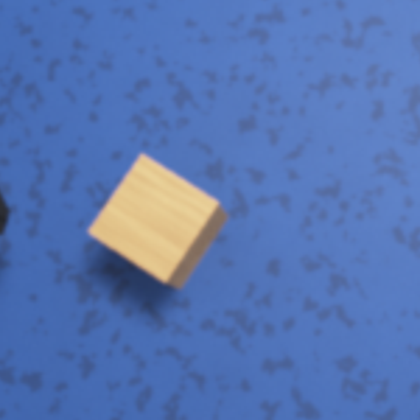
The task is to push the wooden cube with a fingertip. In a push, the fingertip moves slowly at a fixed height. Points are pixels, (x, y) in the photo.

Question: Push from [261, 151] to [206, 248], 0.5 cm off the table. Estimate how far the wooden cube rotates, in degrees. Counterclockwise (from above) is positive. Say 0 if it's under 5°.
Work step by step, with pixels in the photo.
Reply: In the photo, it goes mostly down.
The center of mass is at [161, 224]. Projected to the push's height, it's at [167, 228].
The push's line passes right of the center of mass.
Pushing down, right of the center of mass, turns it clockwise.
Answer: -45
